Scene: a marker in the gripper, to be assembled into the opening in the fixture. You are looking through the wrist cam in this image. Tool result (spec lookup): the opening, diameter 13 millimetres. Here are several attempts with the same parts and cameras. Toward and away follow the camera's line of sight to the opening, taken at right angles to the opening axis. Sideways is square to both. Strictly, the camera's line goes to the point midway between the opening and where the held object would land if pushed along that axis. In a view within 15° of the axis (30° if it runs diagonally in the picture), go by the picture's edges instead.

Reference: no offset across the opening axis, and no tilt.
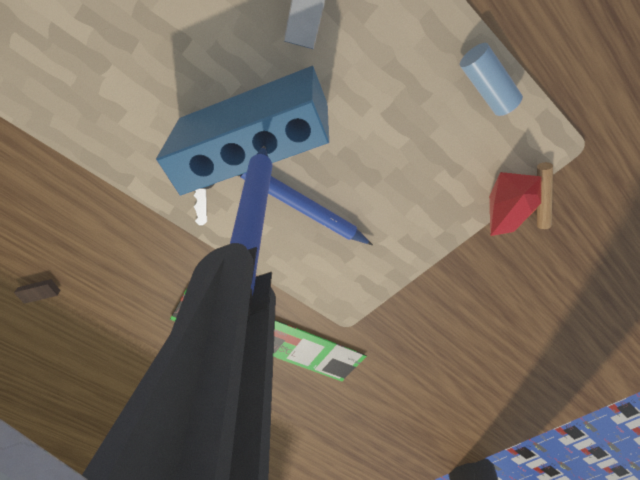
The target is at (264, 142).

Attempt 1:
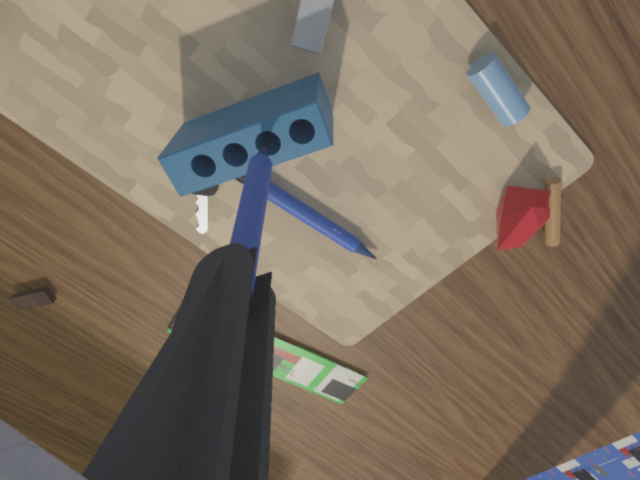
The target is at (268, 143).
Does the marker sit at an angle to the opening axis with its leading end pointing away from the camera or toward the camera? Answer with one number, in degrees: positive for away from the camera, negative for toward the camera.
-3
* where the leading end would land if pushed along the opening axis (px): (264, 145)
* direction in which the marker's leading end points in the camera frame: [-0.01, -0.62, 0.79]

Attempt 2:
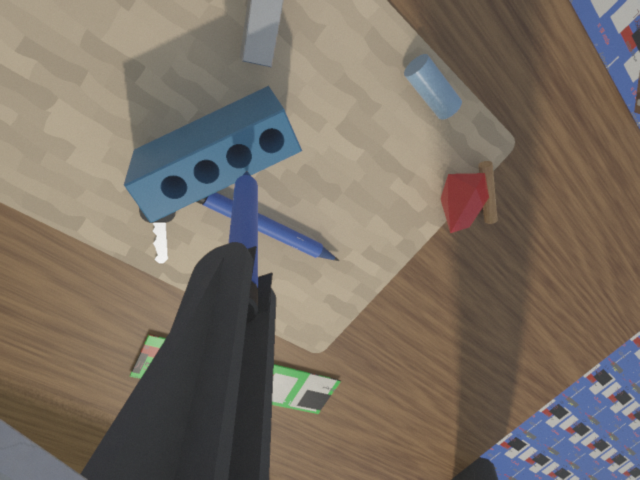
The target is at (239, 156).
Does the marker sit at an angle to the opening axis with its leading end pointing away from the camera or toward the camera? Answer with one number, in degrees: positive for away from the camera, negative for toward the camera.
2
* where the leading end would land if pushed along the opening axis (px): (246, 171)
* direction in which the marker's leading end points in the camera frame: [-0.11, -0.50, 0.86]

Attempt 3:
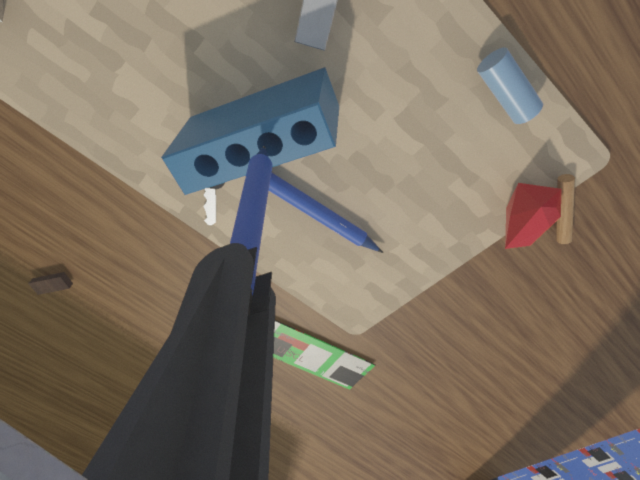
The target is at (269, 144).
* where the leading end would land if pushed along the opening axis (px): (264, 146)
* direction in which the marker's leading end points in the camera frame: [-0.01, -0.62, 0.79]

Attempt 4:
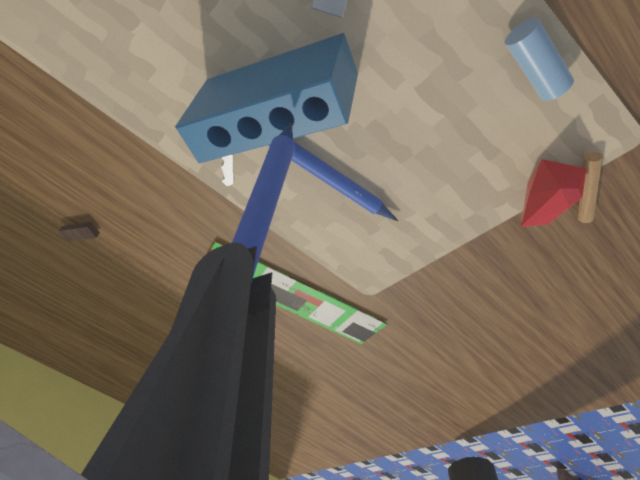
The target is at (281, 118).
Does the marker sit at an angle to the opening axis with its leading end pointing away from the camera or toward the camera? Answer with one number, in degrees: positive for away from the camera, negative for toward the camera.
0
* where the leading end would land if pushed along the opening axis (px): (293, 117)
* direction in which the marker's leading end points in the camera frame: [0.14, -0.71, 0.69]

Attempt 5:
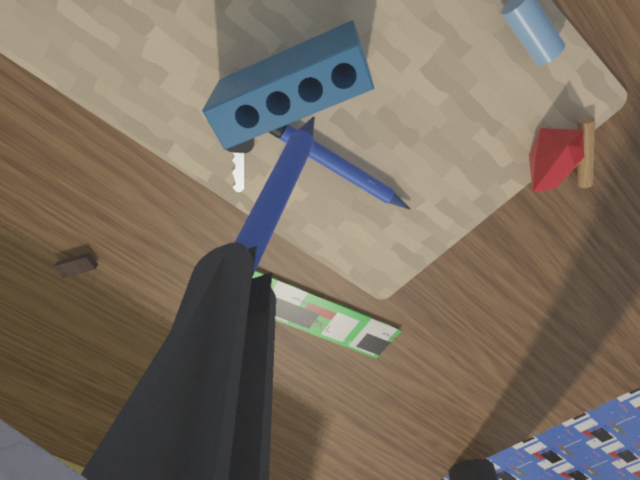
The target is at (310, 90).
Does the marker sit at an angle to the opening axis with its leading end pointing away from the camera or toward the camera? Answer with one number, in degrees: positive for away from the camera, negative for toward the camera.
-13
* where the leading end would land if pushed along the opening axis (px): (314, 97)
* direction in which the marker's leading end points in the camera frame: [0.26, -0.73, 0.63]

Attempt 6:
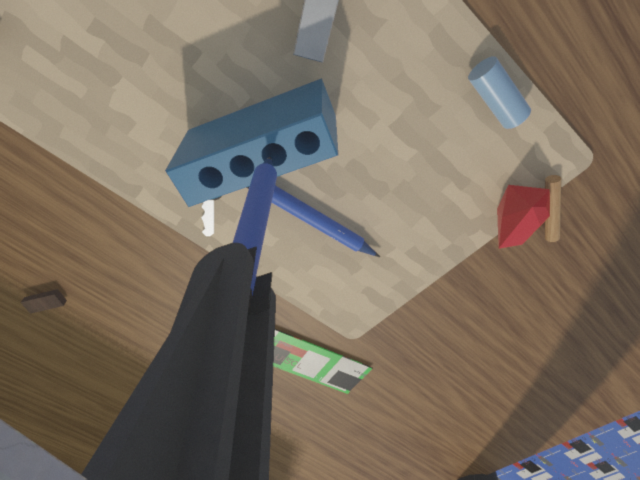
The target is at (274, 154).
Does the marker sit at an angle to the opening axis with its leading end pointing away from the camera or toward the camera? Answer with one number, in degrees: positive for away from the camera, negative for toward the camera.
2
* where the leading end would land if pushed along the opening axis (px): (269, 156)
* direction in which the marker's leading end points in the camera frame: [0.02, -0.57, 0.82]

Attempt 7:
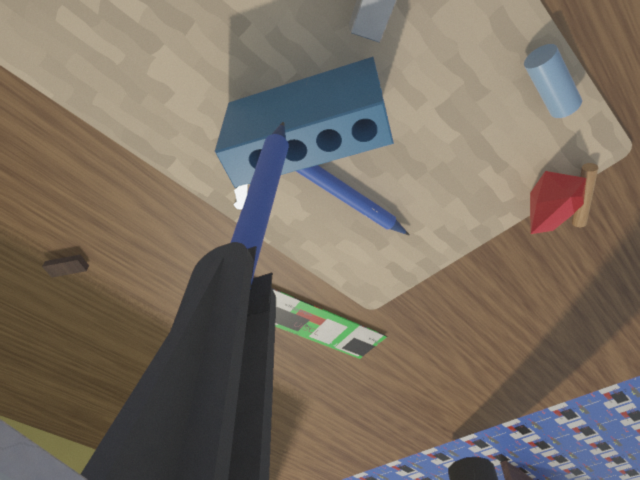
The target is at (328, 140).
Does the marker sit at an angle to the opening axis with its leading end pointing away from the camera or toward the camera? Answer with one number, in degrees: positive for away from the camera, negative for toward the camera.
-3
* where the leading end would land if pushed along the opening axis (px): (283, 121)
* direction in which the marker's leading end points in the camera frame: [0.10, -0.71, 0.69]
